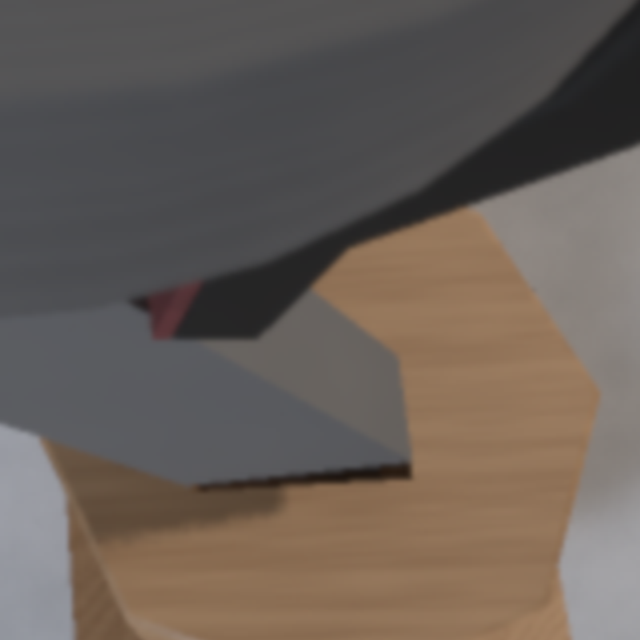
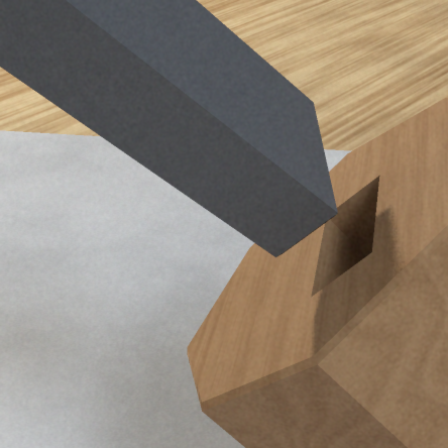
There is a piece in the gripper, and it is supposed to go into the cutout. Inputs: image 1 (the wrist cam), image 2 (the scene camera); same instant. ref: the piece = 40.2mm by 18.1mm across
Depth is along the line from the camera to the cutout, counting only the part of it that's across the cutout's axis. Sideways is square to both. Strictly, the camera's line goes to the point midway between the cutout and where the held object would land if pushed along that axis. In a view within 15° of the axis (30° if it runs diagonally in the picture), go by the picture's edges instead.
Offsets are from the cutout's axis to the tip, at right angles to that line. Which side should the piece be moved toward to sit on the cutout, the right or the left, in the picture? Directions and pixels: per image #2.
left
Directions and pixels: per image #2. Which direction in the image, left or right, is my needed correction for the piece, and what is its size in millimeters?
Left, 0.7 mm
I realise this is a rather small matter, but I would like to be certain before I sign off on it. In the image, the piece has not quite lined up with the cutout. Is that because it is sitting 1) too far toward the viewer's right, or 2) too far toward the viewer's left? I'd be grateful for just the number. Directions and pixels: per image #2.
1
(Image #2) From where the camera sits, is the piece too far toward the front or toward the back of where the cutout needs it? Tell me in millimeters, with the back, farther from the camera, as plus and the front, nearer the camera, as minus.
-1.4 mm
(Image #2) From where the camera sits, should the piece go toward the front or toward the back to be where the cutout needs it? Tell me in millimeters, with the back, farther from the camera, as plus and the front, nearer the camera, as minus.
+1.4 mm
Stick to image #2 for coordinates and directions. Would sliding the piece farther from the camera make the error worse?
No
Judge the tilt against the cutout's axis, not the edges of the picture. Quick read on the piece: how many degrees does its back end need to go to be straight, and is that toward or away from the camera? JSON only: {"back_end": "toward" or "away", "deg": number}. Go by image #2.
{"back_end": "away", "deg": 19}
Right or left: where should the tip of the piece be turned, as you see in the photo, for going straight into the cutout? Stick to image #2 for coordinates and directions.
left
